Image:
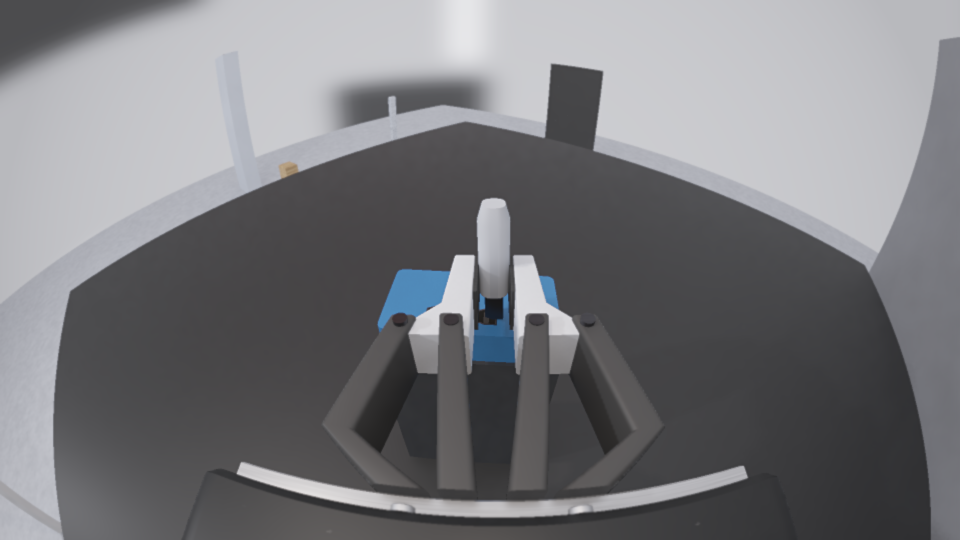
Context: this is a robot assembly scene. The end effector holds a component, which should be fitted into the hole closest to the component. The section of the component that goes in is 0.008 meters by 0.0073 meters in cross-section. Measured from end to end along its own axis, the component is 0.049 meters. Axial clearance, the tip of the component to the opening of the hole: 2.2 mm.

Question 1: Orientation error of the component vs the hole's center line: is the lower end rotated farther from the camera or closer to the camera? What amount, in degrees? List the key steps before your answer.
If it were straight, the component would be seen about 47° from end-on
It's seen about 47° from end-on
Its back end leans 47 - 47 = 0°
Answer: 0°
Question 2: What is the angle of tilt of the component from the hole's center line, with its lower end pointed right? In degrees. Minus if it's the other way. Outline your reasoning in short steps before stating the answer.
Lower end at (494, 312)
30 mm back along its center line: (493, 251)
If it were straight, that would be at (497, 251)
The difference has a component of 4.0 px left
At about 2.8 px/mm, that's 4.0 / 2.8 = 1.4 mm
Its back end leans asin(1.4 / 30) = 3° that way, so its lower end points right
Answer: 3
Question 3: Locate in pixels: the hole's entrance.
(486, 316)
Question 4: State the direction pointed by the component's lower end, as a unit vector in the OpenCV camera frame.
[0.03, 0.81, 0.59]
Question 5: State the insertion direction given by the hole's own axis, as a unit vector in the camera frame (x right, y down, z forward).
[-0.02, 0.81, 0.59]
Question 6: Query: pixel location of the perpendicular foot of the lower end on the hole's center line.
(486, 312)
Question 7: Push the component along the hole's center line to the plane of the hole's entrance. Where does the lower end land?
(493, 316)
